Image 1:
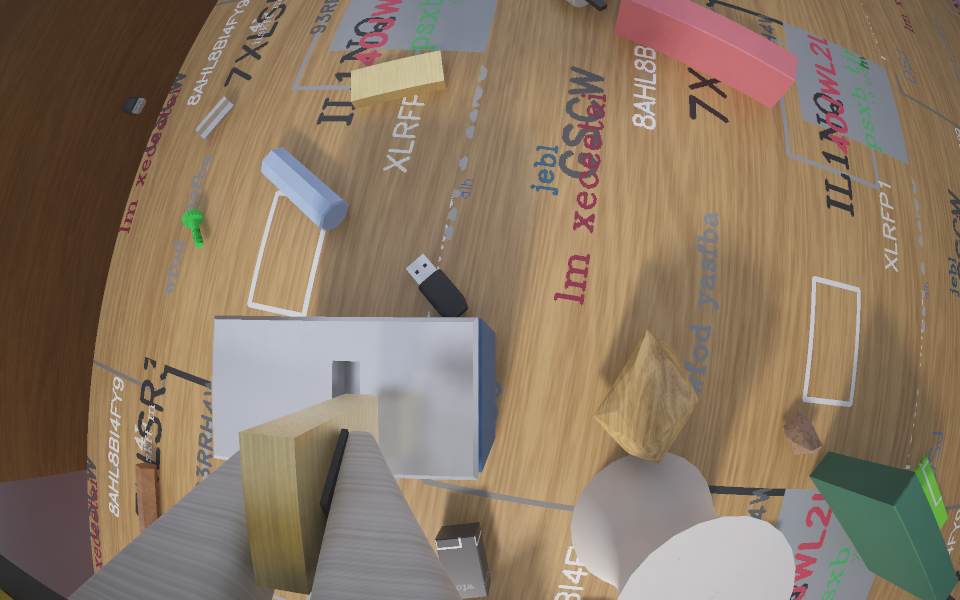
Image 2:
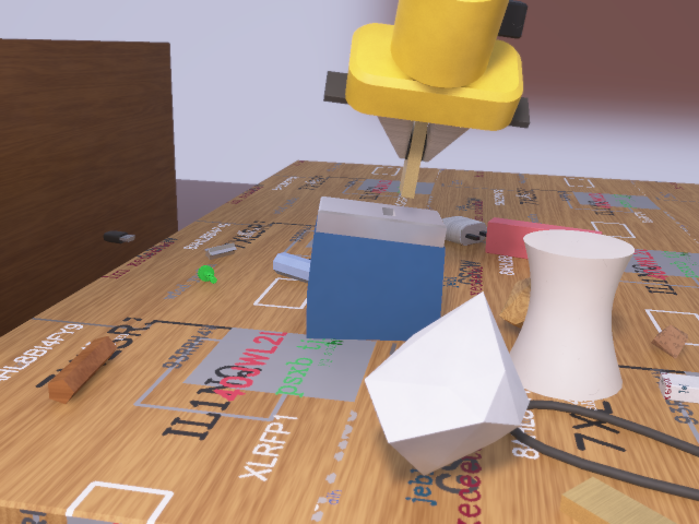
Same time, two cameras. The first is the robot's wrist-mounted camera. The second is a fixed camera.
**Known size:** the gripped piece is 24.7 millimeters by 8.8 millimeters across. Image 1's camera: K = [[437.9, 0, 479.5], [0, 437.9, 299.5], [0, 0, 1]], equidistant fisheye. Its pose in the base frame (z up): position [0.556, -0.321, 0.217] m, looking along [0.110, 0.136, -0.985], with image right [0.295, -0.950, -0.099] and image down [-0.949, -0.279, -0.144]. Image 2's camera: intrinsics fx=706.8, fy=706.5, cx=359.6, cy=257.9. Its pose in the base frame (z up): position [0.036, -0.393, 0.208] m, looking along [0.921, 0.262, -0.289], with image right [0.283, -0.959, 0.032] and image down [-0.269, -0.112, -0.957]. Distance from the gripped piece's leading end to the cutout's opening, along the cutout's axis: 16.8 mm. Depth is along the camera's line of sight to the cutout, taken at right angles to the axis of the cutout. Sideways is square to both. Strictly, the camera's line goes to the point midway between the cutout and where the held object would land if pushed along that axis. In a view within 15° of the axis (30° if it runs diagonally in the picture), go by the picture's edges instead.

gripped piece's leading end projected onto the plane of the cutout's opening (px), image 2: (402, 216)
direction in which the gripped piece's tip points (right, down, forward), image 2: [-0.16, 0.93, 0.32]
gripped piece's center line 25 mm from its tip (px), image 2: (412, 159)
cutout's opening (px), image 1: (345, 401)
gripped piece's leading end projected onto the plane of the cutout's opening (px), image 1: (376, 430)
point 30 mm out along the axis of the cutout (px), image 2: (394, 171)
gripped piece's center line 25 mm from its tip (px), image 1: (335, 463)
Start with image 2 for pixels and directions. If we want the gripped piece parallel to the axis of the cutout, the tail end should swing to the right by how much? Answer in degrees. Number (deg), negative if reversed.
-2
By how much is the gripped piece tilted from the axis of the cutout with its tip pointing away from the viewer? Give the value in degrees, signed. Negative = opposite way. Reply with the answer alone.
+2
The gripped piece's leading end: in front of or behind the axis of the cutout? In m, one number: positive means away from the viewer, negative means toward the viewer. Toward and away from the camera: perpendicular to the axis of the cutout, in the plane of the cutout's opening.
-0.008
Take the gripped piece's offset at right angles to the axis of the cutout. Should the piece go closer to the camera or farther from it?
Farther
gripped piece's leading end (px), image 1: (362, 440)
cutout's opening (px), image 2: (388, 211)
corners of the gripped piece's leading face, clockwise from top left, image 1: (345, 393), (377, 394), (380, 485), (348, 482)
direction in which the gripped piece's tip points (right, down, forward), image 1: [-0.03, 0.11, 0.99]
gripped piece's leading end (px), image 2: (406, 193)
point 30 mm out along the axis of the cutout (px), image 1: (309, 411)
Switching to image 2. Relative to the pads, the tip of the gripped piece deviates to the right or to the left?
left
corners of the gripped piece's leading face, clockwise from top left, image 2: (399, 188), (411, 190), (413, 198), (401, 196)
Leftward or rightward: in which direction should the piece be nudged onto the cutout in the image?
Leftward
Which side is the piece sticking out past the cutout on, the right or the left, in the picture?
right
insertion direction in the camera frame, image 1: [0.00, 0.15, 0.99]
